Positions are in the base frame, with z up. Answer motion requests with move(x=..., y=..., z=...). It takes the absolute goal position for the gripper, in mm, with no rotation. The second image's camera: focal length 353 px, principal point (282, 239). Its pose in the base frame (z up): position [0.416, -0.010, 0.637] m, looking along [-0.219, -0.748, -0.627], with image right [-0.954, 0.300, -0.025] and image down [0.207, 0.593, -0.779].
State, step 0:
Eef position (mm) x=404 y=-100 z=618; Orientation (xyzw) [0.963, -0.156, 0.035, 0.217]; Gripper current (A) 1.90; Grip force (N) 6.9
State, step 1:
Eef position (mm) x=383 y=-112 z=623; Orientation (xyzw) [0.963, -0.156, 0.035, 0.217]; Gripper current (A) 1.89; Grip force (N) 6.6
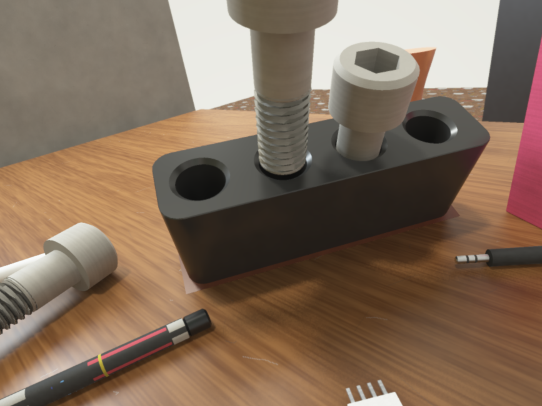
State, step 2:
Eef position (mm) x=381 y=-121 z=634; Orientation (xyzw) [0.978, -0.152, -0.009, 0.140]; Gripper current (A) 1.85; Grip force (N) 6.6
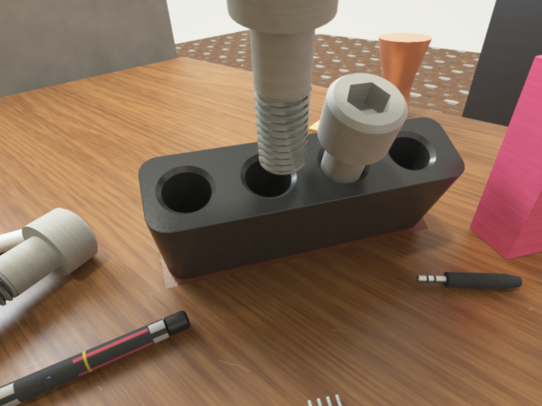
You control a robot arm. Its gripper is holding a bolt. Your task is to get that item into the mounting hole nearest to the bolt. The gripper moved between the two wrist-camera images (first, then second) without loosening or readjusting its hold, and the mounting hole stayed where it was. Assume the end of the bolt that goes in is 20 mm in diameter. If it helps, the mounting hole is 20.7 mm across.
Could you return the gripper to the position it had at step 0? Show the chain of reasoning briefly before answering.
Now at x=381 y=-121 z=634
Move by x=23 y=21 z=-16
x: 381 + 23 = 404
y: -121 + 21 = -100
z: 634 - 16 = 618
=> move(x=404, y=-100, z=618)
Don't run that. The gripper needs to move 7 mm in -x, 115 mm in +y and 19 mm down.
move(x=374, y=-6, z=615)
